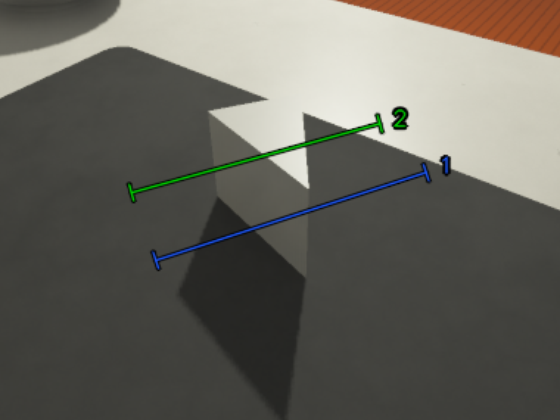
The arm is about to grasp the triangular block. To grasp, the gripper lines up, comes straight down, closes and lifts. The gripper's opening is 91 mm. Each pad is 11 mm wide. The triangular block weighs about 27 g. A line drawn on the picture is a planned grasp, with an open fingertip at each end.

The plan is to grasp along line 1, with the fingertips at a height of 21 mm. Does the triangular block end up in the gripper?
Yes.
